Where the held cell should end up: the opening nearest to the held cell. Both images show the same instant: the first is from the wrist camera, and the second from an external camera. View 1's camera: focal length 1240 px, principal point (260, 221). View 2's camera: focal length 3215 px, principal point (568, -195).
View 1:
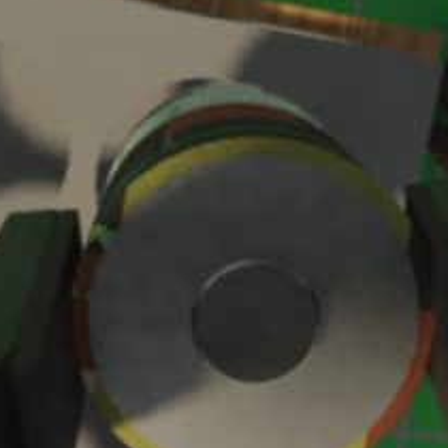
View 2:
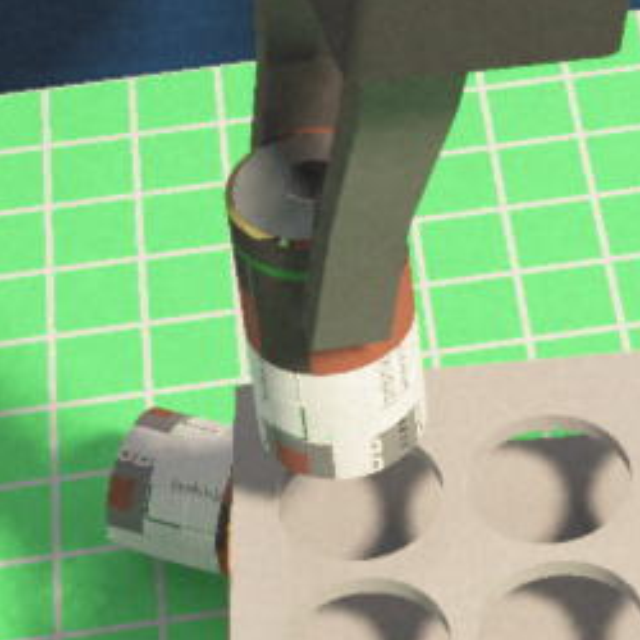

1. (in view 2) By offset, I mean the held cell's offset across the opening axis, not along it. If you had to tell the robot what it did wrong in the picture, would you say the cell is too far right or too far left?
I'd say it's too far left.
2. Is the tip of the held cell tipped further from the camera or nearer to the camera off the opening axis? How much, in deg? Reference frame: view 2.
2° nearer
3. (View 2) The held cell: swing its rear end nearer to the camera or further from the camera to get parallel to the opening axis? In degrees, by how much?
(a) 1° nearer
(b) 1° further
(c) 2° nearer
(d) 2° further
c
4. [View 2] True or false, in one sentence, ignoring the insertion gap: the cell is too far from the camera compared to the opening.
True, it is too far from the camera.
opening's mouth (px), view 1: (204, 187)
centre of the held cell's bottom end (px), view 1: (227, 202)
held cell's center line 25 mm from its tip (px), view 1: (236, 239)
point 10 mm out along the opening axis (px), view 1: (203, 198)
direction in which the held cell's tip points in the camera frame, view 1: [-0.07, -0.19, 0.98]
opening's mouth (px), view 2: (359, 494)
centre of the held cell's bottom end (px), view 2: (343, 418)
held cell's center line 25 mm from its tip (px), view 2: (331, 325)
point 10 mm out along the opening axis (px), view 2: (355, 460)
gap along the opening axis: 18.9 mm
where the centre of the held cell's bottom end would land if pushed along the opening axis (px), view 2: (351, 482)
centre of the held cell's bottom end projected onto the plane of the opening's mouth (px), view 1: (227, 181)
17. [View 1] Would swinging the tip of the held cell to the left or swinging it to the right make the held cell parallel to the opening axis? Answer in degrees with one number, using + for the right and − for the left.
2
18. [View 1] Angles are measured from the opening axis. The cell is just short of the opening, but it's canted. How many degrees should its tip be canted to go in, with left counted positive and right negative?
-2°
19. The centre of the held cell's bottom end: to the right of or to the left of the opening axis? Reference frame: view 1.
right
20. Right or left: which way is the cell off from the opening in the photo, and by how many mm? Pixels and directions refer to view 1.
Right, 3.5 mm
